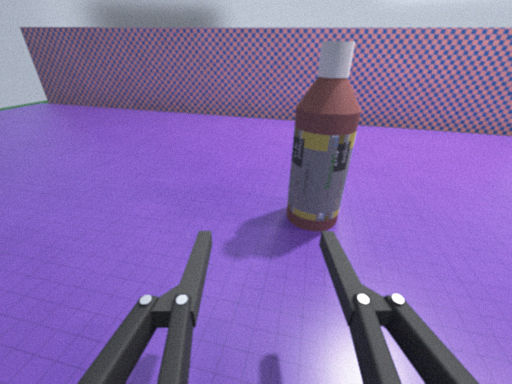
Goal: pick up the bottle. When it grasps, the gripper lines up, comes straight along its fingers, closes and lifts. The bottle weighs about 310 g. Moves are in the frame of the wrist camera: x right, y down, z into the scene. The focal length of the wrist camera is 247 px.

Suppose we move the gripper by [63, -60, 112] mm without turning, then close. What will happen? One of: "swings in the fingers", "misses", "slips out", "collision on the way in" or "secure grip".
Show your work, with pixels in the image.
Open fingertips: [289, 161] and [351, 162]
Their height above the table: 74 mm
Way in: clear.
The fingers overlap it by 25 mm from their tips.
Width at the pads: 59 mm
Once gripped, the pads press on it about 15° from head-on.
Weight: about 310 g
Center of mass: [320, 158]
The pads can hold that.
Answer: secure grip

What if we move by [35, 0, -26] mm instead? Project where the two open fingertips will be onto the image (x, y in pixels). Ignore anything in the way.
[271, 247] and [401, 247]

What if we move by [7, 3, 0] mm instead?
[222, 243] and [331, 243]
